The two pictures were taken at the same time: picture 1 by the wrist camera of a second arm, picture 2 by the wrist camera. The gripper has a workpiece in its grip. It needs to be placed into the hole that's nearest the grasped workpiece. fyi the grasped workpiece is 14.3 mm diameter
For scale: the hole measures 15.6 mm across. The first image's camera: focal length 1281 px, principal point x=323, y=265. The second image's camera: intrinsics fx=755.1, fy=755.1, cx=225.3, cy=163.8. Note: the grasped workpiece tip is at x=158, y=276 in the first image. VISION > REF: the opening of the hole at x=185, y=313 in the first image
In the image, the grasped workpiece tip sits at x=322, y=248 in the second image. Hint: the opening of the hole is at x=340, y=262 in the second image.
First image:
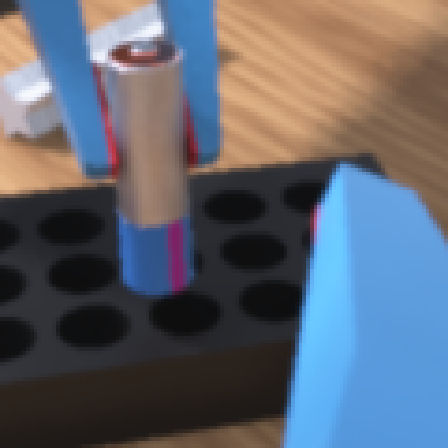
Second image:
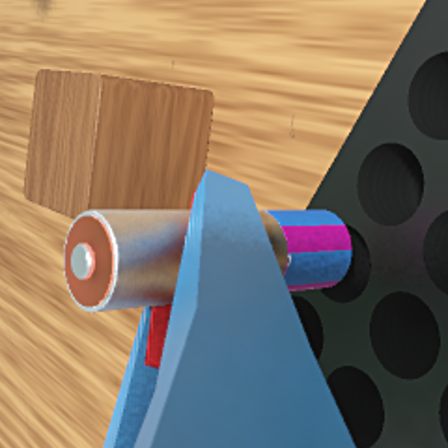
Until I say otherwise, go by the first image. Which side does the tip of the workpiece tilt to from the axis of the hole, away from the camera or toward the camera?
toward
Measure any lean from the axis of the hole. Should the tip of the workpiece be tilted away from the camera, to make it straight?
Yes
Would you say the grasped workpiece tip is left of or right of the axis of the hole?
left
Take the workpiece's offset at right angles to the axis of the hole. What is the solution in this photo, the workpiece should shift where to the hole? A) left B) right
B
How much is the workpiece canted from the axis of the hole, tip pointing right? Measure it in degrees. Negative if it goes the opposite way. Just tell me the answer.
1
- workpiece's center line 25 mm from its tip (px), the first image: x=151, y=170
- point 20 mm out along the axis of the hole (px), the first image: x=182, y=234
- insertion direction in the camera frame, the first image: [-0.03, 0.82, 0.57]
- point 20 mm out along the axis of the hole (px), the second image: x=264, y=266
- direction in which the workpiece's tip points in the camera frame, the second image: [0.75, 0.04, 0.66]
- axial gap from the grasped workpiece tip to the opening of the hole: 9.4 mm
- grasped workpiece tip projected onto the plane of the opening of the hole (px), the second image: x=356, y=247
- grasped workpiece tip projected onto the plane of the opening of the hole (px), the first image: x=160, y=313
